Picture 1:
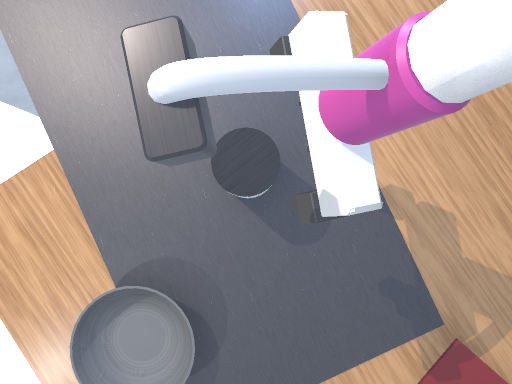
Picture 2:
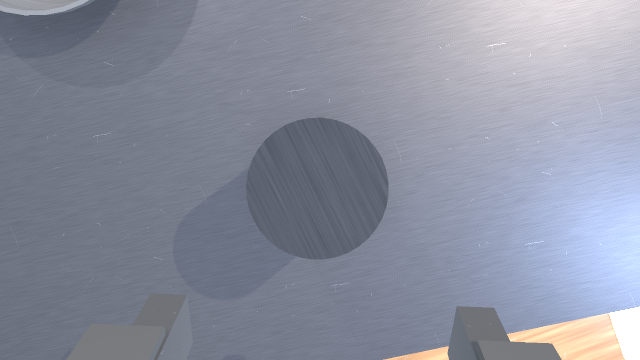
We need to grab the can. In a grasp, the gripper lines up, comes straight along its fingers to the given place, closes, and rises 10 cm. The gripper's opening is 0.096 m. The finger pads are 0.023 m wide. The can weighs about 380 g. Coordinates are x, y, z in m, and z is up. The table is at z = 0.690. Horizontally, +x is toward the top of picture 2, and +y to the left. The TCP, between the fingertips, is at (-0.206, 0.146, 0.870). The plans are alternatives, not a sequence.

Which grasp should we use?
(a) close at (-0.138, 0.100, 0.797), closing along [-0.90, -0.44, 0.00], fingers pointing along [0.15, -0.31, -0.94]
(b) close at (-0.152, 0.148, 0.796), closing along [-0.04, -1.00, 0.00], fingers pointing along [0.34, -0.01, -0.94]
(b)

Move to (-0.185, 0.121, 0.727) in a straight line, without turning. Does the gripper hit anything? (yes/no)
yes

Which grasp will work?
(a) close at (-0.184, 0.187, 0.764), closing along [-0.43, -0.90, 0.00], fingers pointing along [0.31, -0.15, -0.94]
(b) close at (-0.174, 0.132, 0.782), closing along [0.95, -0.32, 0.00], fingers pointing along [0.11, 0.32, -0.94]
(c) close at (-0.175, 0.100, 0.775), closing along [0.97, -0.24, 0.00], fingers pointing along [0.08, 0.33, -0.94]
(b)

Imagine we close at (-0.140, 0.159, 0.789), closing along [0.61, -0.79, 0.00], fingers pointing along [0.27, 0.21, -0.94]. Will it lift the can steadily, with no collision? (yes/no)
yes

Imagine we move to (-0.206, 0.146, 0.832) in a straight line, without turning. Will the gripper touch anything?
No.

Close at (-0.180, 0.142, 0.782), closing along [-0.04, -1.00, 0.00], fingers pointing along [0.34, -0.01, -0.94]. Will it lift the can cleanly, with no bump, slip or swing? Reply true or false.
true

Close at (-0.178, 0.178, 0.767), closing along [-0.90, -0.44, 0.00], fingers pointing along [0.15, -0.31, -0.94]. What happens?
It slips out of the fingers as they lift.

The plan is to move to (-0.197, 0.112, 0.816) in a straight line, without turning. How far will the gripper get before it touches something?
All the way

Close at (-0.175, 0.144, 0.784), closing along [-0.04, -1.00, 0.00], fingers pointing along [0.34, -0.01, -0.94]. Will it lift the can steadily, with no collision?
Yes

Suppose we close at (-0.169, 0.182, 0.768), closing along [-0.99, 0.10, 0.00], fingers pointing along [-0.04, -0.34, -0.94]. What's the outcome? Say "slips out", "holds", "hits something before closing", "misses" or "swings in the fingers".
slips out
